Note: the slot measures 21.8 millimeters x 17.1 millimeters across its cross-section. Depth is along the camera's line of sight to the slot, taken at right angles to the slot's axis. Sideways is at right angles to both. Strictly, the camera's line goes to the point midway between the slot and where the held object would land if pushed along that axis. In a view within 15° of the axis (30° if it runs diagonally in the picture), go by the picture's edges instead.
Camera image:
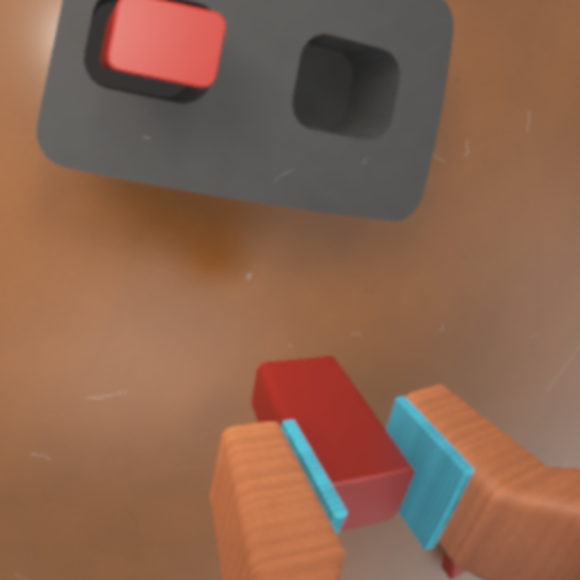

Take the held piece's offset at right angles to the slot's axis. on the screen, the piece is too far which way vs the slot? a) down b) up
a

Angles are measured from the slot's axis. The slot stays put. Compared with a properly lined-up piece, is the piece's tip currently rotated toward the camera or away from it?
The tip is rotated 5° away from the camera.

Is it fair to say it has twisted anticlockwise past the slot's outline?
Yes

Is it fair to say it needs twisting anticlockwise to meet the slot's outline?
No

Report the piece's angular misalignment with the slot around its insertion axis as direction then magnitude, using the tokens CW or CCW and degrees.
CCW 11
